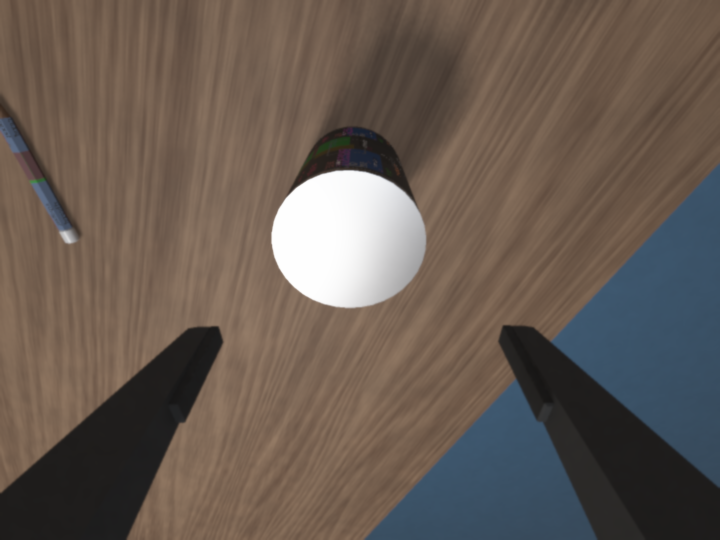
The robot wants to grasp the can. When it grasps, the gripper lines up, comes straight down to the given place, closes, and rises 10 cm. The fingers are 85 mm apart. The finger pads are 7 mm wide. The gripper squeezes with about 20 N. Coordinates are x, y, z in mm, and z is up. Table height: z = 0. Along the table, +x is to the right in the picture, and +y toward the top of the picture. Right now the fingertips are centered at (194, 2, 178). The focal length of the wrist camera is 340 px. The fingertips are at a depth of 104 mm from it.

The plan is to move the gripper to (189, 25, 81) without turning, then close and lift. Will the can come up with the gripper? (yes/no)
no

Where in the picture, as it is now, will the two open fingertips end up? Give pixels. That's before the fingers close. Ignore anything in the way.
(268, 170) and (434, 169)

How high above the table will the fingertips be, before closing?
81 mm

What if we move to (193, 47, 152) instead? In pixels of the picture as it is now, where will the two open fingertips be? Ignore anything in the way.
(214, 162) and (498, 161)

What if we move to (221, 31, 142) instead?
(315, 202) and (558, 201)

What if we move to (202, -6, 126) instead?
(284, 268) and (474, 267)

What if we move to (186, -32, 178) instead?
(221, 404) and (458, 403)
